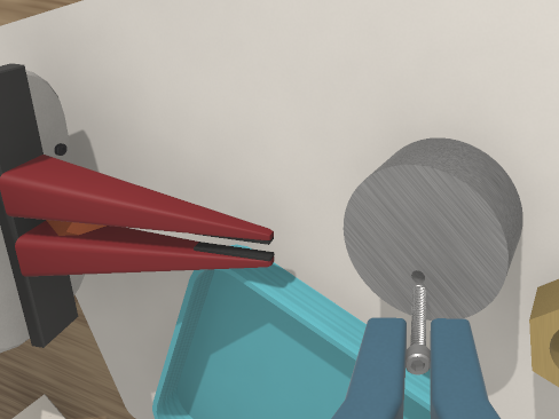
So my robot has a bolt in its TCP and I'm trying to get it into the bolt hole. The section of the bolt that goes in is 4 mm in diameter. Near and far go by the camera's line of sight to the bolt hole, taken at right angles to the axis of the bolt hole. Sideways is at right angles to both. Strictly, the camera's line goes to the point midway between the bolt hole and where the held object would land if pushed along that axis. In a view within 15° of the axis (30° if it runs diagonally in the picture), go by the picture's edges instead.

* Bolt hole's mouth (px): (418, 276)
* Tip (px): (419, 290)
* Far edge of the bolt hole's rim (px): (415, 281)
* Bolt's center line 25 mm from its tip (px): (418, 350)
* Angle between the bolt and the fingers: 0°
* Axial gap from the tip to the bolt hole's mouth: 2 mm
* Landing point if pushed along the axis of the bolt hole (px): (422, 285)
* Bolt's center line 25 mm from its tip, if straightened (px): (383, 348)
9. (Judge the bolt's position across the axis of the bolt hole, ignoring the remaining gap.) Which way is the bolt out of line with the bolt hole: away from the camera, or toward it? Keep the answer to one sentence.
It is out of line away from the camera.
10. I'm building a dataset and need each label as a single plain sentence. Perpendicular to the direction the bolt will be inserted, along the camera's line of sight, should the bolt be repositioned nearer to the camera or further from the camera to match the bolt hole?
It should be repositioned nearer to the camera.
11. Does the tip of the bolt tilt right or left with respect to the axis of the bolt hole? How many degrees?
Left, 17°
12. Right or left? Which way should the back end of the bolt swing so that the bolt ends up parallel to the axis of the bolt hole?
Left
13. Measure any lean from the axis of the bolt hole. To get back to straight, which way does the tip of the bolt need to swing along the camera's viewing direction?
Toward the camera
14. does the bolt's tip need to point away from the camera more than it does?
no
